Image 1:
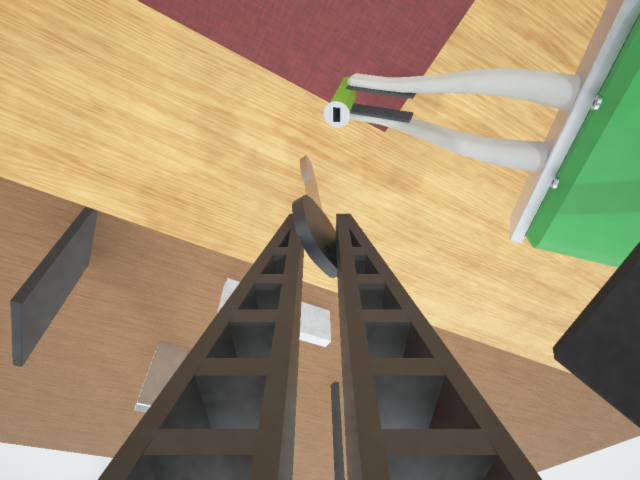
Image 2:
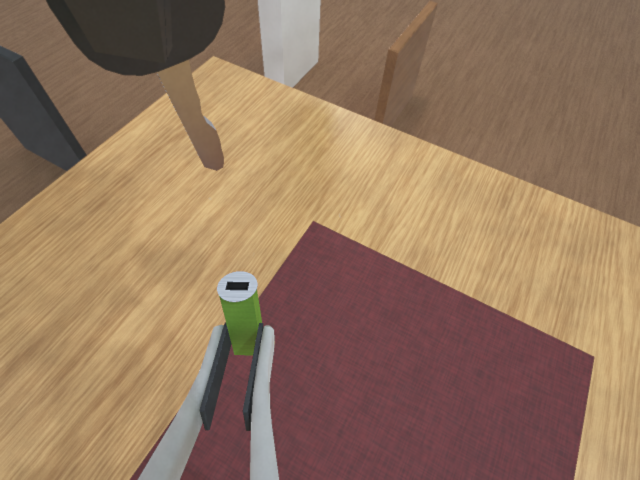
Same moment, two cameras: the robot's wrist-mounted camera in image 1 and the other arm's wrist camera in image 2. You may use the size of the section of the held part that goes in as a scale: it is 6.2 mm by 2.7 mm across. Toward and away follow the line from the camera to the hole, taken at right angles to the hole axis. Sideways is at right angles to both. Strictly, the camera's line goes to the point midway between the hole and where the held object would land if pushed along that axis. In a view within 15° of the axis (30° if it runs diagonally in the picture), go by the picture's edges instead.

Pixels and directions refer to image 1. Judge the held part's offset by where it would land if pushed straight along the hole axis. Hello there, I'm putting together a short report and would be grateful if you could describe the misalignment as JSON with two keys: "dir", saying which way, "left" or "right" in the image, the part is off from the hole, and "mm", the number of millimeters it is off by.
{"dir": "left", "mm": 4}

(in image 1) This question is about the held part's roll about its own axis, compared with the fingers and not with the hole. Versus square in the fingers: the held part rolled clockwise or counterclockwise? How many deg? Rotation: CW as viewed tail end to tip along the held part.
counterclockwise, 31 degrees

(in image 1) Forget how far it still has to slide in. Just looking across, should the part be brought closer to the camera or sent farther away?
closer

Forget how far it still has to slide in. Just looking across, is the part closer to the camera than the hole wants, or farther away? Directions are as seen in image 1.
farther away

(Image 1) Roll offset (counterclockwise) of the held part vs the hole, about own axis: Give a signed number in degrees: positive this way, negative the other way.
30

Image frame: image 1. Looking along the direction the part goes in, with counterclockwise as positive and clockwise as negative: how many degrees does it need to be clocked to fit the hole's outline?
-30°

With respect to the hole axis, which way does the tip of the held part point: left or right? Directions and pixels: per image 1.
left

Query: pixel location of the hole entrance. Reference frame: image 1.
(336, 114)

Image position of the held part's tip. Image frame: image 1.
(304, 158)

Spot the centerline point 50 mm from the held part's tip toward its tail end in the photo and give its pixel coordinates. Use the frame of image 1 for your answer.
(324, 256)

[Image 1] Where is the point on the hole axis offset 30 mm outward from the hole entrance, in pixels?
(321, 146)

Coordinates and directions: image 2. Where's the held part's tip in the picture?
(217, 165)

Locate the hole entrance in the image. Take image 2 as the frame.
(237, 286)

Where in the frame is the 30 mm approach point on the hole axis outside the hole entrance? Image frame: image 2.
(221, 208)

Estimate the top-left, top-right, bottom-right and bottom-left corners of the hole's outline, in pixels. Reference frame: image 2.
(227, 281), (249, 282), (247, 290), (225, 290)

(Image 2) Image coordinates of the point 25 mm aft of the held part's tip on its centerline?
(181, 83)

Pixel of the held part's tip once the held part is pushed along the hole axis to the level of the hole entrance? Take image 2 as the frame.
(239, 276)

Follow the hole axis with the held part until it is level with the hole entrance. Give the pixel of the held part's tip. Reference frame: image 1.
(328, 114)

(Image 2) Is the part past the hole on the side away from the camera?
Yes

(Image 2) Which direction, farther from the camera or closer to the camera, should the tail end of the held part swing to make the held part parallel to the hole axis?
farther

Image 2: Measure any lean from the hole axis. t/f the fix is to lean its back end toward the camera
false
